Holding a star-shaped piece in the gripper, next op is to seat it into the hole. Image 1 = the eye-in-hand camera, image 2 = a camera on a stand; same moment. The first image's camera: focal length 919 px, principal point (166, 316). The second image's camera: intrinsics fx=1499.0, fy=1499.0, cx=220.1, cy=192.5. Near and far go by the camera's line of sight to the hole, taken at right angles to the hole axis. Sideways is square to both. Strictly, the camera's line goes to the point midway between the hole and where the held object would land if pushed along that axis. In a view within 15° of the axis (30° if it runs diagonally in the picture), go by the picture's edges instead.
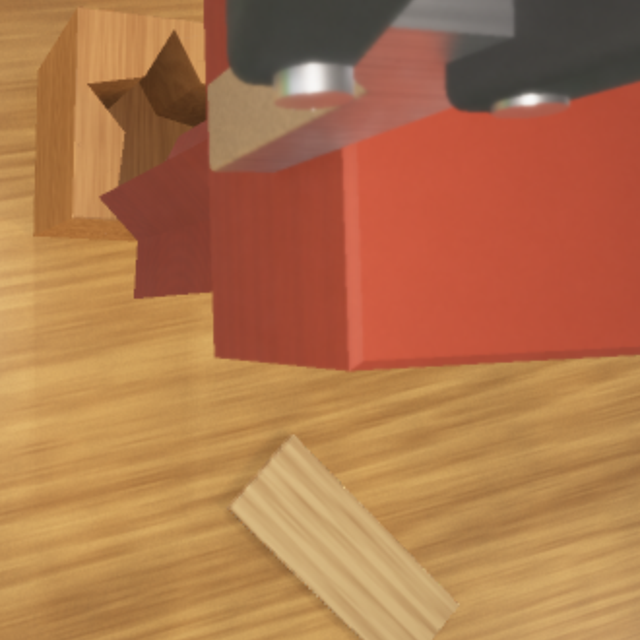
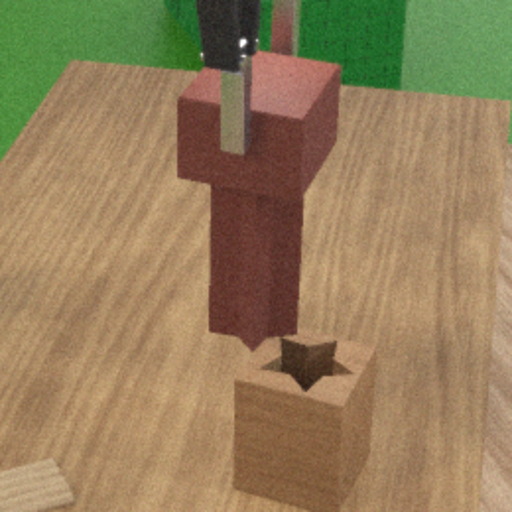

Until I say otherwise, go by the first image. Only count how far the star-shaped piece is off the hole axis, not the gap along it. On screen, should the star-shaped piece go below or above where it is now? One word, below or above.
above
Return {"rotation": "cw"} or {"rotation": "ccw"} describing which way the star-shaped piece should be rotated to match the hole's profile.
{"rotation": "cw"}
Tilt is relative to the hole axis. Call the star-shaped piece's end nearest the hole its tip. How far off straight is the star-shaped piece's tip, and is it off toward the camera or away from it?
2°, toward the camera
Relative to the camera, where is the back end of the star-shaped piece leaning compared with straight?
Away from the camera
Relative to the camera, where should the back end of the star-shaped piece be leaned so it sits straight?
Toward the camera
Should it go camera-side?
No.
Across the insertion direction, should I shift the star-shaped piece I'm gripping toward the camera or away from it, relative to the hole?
I should shift it away from the camera.
